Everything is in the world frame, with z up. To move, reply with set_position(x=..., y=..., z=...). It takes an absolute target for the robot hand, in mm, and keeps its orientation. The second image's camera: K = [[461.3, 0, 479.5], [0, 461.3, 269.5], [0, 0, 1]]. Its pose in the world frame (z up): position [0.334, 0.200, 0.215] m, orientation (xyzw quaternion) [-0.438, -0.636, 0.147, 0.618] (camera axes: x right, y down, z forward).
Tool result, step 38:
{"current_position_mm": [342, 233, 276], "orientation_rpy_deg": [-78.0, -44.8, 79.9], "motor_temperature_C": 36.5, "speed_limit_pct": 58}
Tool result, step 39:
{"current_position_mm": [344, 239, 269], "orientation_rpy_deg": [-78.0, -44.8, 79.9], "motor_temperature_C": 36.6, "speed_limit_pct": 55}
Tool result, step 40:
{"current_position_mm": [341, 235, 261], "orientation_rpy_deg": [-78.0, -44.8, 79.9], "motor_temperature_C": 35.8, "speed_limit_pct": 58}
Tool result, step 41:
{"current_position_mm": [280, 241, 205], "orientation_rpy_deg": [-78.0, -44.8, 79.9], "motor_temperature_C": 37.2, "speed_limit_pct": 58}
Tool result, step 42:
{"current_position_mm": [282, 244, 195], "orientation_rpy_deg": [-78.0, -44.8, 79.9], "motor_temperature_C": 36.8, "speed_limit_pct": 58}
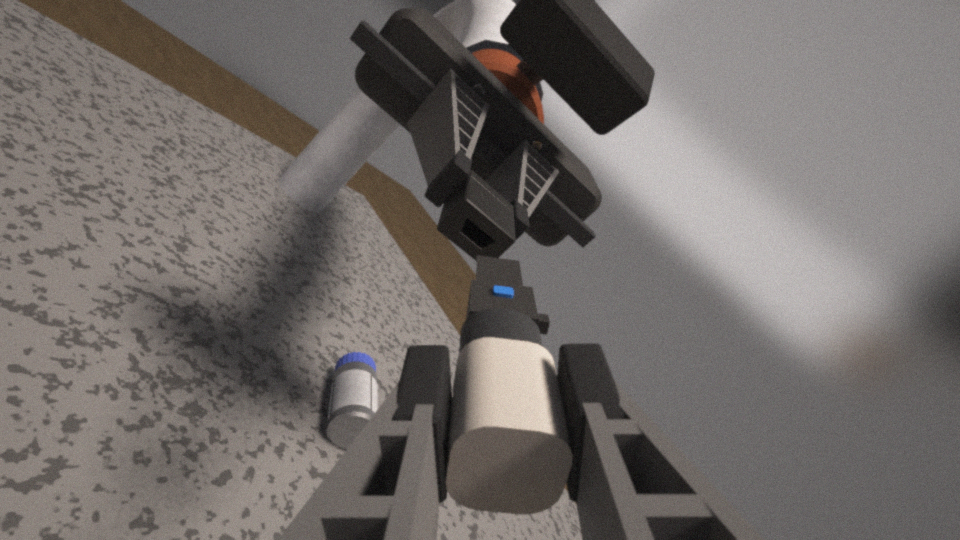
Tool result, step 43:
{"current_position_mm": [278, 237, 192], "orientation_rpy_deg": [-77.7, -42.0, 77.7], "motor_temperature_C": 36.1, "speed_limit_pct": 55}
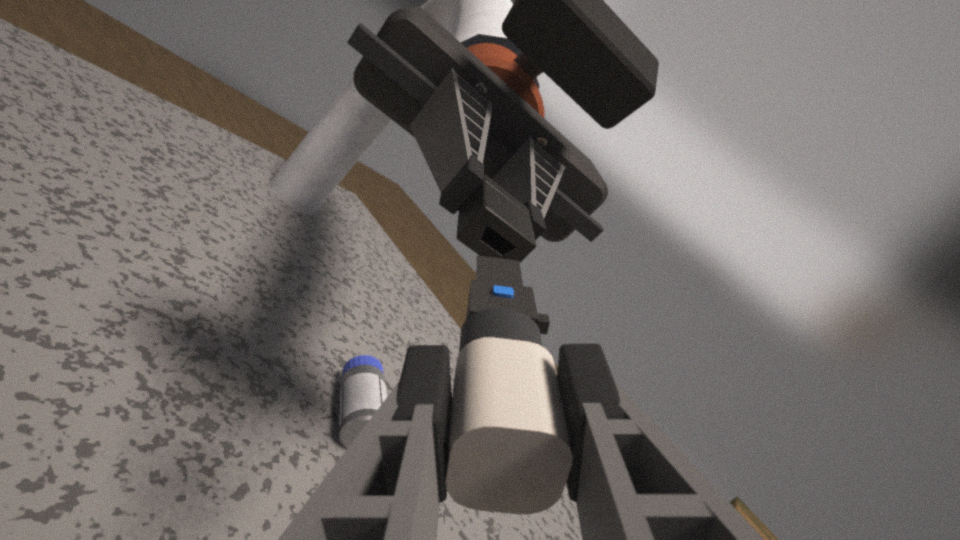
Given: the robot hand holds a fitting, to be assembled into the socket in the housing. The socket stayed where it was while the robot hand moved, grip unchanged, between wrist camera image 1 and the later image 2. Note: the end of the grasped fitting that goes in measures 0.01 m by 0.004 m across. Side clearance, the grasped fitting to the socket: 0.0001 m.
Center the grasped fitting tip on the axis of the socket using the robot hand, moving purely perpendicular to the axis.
set_position(x=278, y=239, z=191)
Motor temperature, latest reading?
36.1 C
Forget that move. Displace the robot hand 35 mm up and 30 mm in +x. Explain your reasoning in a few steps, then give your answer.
Now at [278, 237, 192]
Move by [30, 0, 35]
x: 278 + 30 = 308
y: 237 + 0 = 237
z: 192 + 35 = 227
So: set_position(x=308, y=237, z=227)
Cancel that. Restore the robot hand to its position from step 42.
set_position(x=282, y=244, z=195)
